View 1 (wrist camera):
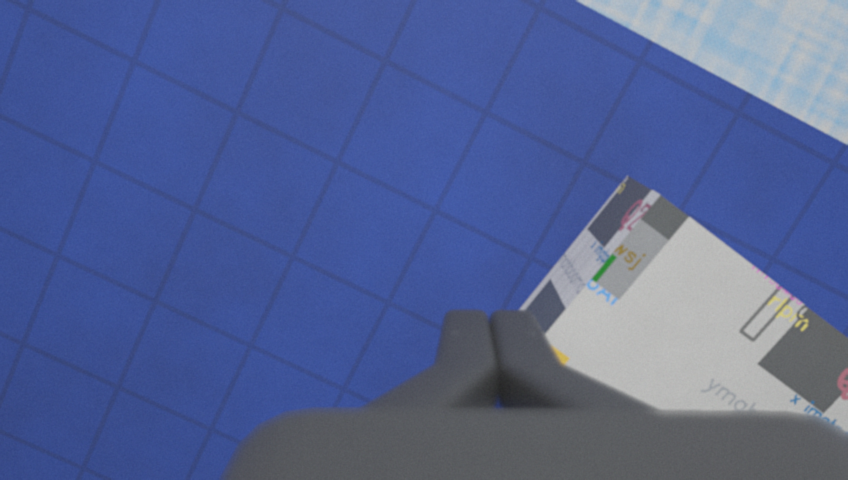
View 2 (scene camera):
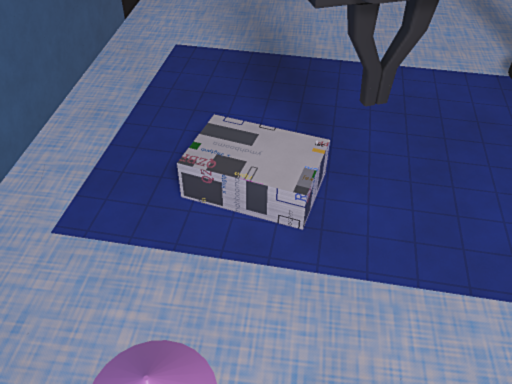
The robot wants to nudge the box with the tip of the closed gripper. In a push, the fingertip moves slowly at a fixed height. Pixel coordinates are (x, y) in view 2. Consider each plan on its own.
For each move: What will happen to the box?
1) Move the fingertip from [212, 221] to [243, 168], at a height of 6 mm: It slides, and turns clockwise by about 20° (seen from above).
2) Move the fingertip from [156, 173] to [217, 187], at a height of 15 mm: It slides, and turns counterclockwise by about 20° (seen from above).
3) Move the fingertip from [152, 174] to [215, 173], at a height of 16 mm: It slides along with almost no turn.
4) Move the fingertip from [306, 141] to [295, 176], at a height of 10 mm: It slides, and turns clockwise by about 25° (seen from above).
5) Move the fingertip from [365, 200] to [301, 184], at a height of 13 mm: It slides along with almost no turn.
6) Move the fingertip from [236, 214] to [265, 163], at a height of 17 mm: It slides, and turns counterclockwise by about 30° (seen from above).
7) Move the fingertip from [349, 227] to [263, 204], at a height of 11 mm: It slides, and turns clockwise by about 25° (seen from above).
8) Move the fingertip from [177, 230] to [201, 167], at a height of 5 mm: It slides, and turns clockwise by about 35° (seen from above).
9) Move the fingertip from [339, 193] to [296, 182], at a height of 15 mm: It slides along with almost no turn.
